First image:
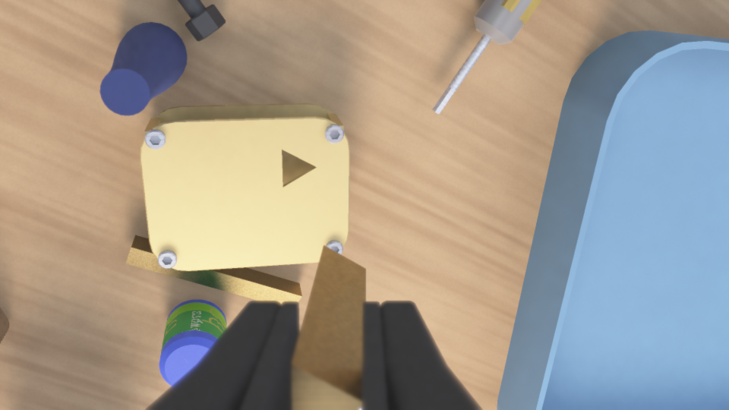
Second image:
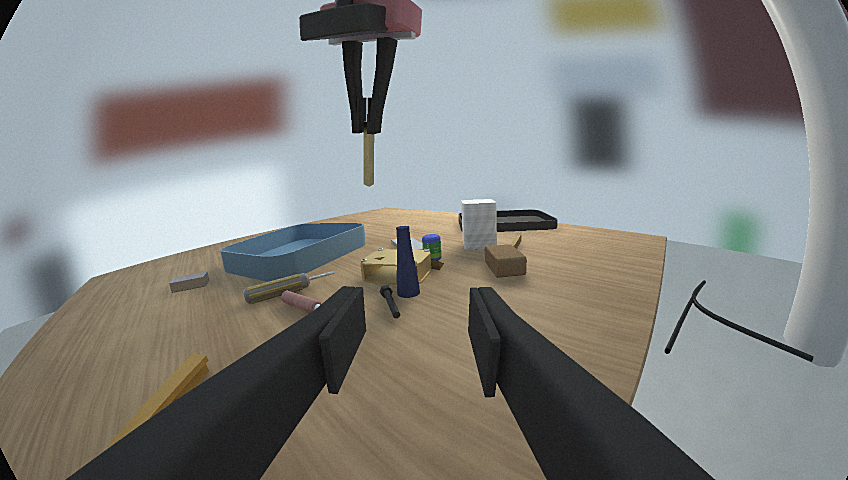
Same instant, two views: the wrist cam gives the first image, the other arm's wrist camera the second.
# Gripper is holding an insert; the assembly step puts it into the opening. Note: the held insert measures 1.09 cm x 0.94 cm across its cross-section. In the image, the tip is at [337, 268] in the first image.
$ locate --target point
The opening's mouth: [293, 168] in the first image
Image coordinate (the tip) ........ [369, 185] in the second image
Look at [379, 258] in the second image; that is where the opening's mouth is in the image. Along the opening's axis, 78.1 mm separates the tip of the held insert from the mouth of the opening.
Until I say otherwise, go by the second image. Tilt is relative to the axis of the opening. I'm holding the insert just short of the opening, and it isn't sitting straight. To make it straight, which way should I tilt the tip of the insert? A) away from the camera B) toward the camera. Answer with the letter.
B

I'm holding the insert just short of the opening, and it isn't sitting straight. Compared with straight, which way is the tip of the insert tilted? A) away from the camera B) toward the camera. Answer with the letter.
A

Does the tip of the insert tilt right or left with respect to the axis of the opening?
left

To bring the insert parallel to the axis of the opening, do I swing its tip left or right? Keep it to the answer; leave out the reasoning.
right
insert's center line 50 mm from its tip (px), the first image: [324, 358]
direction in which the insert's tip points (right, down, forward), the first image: [0.00, -0.17, 0.99]
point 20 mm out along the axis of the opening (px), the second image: [377, 240]
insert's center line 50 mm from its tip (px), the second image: [368, 136]
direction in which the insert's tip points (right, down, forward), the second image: [-0.06, 0.88, 0.47]
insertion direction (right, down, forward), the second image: [0.06, 0.97, 0.25]
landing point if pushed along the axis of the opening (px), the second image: [376, 258]
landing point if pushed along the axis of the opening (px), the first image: [303, 164]

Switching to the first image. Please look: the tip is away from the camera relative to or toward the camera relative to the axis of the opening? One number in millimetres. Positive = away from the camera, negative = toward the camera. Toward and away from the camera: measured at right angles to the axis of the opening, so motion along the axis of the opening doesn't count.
-0.4
